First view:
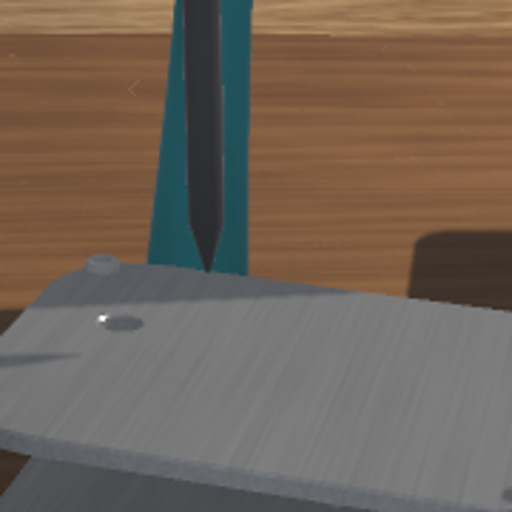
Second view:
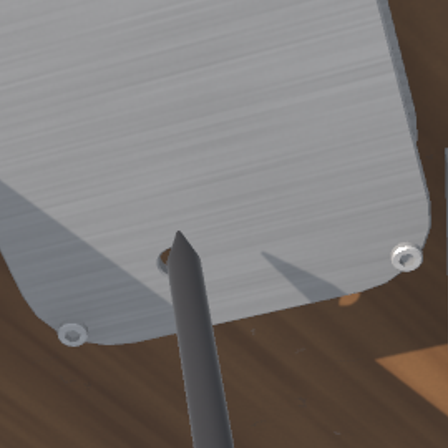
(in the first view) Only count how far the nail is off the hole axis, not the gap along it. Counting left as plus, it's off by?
-11.3 mm

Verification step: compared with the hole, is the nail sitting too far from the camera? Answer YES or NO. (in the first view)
NO

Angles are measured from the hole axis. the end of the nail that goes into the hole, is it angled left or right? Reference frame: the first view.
right

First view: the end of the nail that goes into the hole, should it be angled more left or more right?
left

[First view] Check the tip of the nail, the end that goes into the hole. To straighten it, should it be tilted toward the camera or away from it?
Toward the camera

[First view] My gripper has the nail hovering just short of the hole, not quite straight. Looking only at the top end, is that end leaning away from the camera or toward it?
Toward the camera.
